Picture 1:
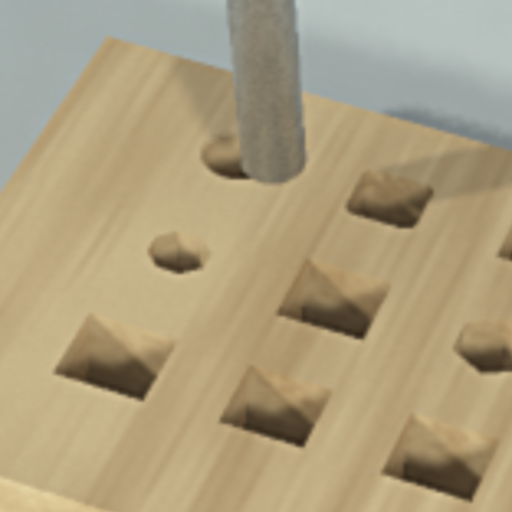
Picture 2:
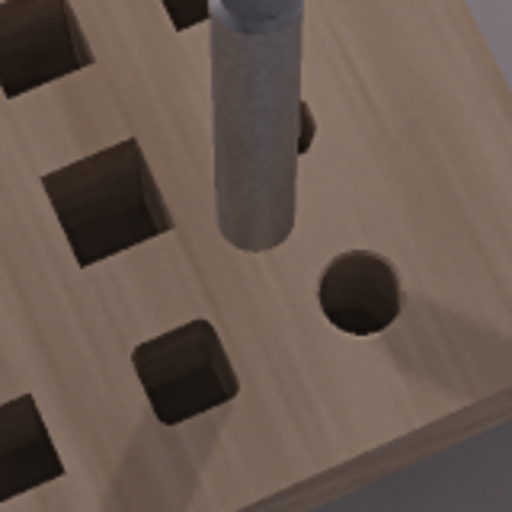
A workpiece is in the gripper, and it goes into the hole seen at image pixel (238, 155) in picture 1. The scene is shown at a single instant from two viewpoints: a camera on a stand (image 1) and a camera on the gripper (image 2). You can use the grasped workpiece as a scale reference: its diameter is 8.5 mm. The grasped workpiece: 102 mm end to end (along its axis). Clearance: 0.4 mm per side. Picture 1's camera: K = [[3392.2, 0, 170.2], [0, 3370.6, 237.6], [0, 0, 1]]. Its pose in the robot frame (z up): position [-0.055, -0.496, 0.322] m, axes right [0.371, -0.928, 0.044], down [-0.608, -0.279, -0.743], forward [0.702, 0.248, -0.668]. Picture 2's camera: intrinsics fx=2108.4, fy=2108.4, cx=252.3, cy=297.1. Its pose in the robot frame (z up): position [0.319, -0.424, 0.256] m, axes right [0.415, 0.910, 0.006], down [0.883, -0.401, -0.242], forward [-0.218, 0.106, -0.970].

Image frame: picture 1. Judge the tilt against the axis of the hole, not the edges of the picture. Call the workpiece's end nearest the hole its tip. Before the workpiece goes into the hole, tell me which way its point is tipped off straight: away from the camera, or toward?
Away
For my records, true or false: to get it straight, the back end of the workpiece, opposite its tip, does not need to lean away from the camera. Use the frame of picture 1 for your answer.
False
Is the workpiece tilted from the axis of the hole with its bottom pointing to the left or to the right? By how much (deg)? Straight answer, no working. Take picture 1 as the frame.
right, 6°
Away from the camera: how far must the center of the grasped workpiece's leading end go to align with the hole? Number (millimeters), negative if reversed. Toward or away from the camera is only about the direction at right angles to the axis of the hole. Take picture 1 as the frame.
+12.3
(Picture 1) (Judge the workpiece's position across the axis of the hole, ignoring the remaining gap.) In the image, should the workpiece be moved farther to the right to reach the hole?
No
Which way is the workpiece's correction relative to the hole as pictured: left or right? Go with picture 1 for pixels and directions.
Left
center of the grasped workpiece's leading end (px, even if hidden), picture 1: [274, 164]
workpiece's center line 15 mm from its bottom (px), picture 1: [267, 85]
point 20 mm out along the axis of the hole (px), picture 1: [247, 38]
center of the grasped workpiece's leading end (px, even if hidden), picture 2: [255, 219]
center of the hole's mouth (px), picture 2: [361, 293]
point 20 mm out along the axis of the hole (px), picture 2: [371, 246]
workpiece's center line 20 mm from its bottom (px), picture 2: [255, 131]
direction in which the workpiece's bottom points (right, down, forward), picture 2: [0.00, 0.41, 0.91]
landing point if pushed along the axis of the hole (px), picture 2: [255, 242]
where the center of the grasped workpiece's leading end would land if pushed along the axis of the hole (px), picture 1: [269, 218]
